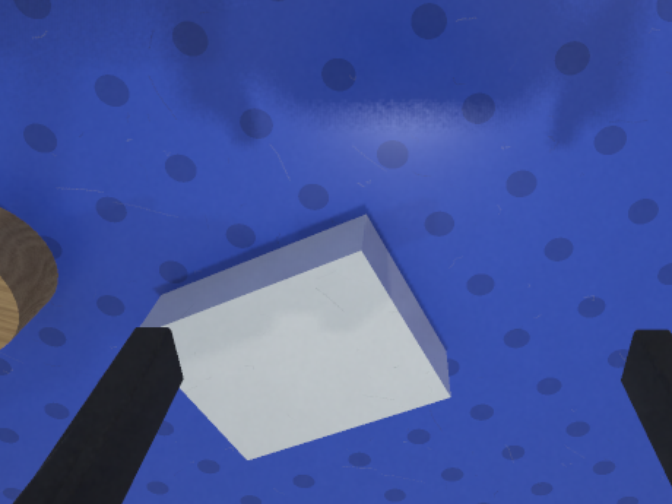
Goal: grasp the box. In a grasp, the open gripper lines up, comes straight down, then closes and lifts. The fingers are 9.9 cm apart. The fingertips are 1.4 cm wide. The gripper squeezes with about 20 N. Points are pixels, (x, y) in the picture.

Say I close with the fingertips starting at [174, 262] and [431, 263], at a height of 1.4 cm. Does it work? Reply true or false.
false
